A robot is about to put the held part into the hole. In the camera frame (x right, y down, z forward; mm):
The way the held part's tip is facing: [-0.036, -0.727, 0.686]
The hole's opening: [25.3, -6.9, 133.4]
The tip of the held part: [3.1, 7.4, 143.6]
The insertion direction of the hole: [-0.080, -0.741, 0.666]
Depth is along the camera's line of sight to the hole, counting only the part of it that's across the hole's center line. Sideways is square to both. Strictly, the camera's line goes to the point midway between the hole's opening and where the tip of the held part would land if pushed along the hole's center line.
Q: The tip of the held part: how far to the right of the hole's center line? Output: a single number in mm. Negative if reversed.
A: -25

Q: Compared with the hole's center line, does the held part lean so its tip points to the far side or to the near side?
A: far side

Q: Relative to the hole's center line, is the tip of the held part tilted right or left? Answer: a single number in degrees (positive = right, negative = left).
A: 2

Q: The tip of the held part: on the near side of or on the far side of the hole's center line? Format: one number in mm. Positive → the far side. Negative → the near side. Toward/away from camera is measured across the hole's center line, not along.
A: 12
